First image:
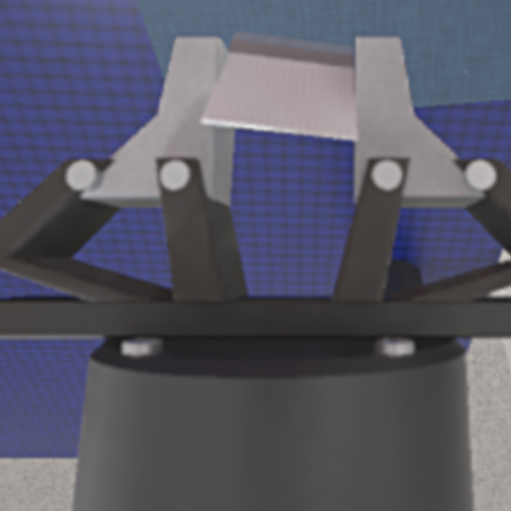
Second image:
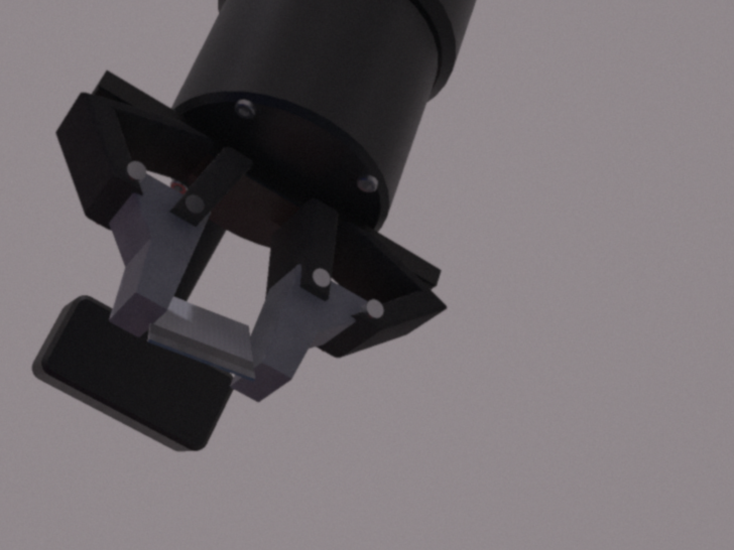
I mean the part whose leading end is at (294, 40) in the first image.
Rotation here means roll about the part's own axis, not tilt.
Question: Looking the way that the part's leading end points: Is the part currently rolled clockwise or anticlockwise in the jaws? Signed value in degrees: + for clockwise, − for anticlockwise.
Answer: 8.7
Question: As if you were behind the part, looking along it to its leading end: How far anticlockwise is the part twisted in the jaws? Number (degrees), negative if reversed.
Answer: -8.7
